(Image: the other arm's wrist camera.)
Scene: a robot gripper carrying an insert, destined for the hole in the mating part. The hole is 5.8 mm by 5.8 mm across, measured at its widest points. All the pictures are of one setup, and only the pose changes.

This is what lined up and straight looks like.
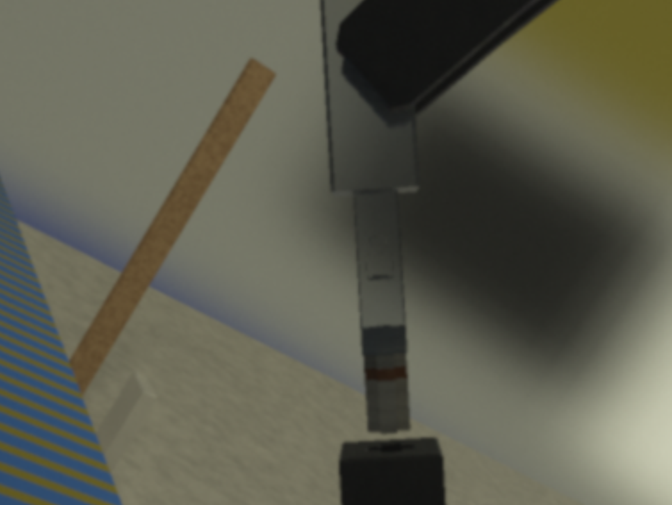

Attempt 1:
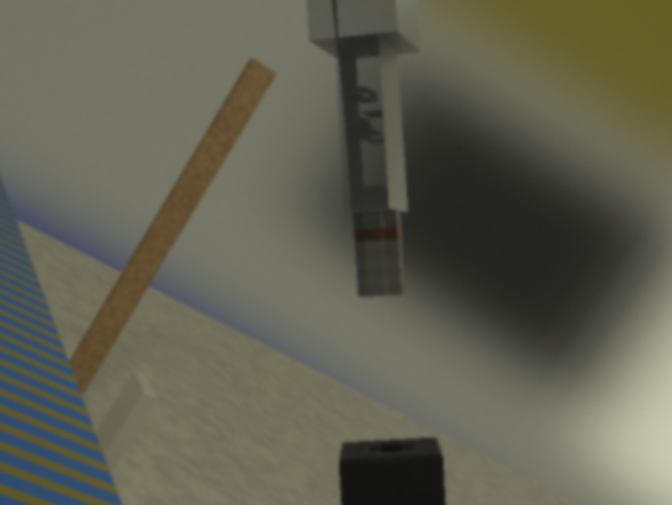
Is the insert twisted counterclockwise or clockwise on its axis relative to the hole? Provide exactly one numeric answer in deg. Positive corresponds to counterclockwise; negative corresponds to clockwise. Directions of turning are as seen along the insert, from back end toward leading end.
-13
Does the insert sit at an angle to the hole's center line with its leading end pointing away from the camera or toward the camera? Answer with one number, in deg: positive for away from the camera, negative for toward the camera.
-1
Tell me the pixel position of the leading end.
(381, 295)
